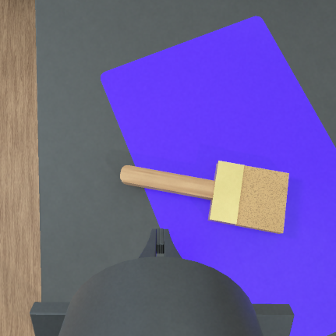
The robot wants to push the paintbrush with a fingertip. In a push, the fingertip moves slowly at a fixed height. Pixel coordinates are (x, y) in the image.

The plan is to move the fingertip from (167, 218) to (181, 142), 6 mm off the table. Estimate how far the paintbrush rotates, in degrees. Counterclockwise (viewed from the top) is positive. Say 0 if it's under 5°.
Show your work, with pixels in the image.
In the image, it goes mostly up.
The center of mass is at (220, 191).
The push's line passes left of the center of mass.
Pushing up, left of the center of mass, turns it clockwise.
Answer: -37
